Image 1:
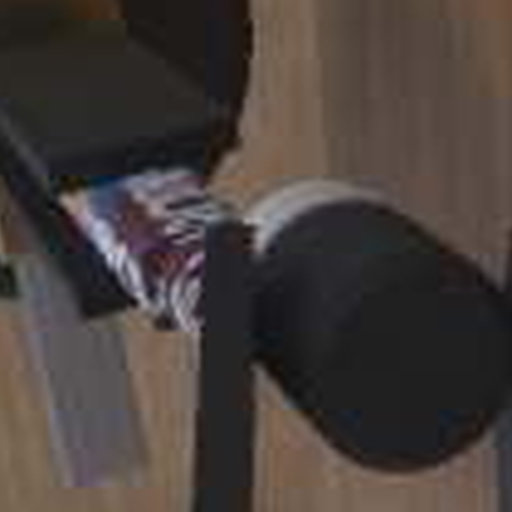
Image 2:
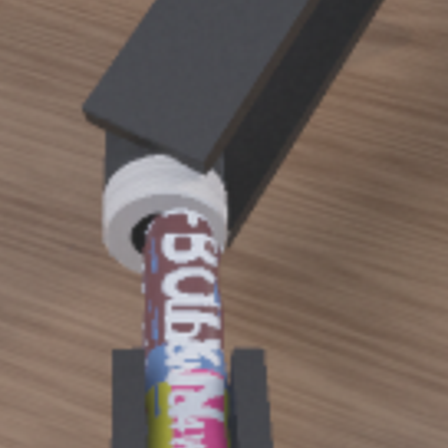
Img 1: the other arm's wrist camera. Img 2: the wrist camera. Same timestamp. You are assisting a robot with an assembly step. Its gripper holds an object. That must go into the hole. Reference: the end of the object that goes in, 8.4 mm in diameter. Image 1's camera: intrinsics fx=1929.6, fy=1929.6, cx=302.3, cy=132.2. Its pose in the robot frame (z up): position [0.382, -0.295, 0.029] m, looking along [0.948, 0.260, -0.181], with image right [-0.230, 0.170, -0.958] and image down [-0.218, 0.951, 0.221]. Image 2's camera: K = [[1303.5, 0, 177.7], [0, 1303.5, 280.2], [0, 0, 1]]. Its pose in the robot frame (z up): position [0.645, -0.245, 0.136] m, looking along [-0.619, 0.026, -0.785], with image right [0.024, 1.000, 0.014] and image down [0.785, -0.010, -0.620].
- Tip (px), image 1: [223, 297]
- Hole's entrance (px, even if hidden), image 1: [317, 277]
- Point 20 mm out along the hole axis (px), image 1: [252, 218]
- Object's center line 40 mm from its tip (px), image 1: [125, 188]
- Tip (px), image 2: [179, 231]
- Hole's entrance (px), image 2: [165, 236]
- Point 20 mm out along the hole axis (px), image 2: [168, 352]
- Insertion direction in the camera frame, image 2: [-0.03, -0.74, 0.67]
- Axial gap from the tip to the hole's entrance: 5.8 mm
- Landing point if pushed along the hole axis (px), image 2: [178, 199]
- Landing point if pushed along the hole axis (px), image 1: [241, 317]
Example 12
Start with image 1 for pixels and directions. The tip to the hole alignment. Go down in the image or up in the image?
Up
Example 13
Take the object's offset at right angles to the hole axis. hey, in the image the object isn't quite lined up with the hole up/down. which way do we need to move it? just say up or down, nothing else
up
